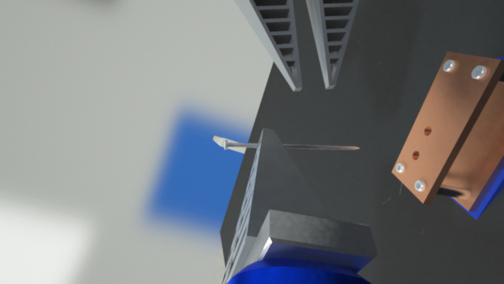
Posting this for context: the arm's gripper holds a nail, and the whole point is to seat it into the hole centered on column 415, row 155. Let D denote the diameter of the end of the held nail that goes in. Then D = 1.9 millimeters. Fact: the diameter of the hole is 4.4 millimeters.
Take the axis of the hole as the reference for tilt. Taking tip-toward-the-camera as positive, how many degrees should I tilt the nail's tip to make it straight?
6 degrees
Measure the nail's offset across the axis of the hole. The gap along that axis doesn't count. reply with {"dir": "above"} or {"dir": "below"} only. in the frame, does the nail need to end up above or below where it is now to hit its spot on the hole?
{"dir": "above"}
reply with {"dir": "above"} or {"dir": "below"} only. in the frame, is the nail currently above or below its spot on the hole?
{"dir": "below"}
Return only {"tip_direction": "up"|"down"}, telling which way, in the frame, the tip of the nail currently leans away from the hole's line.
{"tip_direction": "up"}
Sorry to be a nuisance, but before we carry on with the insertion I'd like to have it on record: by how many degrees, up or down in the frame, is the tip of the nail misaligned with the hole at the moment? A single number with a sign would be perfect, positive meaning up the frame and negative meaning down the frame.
+8°
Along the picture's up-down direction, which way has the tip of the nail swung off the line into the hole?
Upward
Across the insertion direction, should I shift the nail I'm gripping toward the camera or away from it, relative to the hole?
I should shift it toward the camera.
